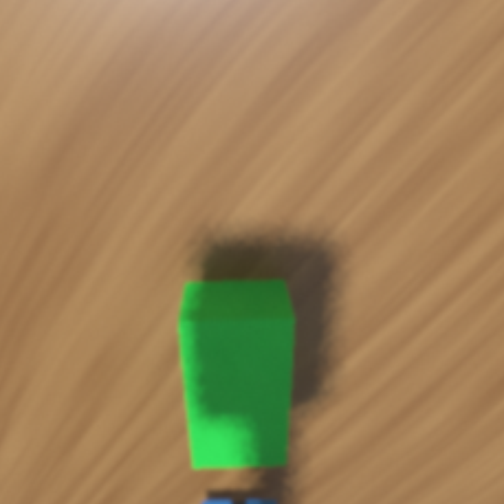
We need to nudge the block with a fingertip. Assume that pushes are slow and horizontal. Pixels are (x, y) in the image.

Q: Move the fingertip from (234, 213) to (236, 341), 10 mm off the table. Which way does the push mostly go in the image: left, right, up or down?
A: down

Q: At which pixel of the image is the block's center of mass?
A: (237, 377)

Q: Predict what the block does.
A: It slides along with almost no turn.
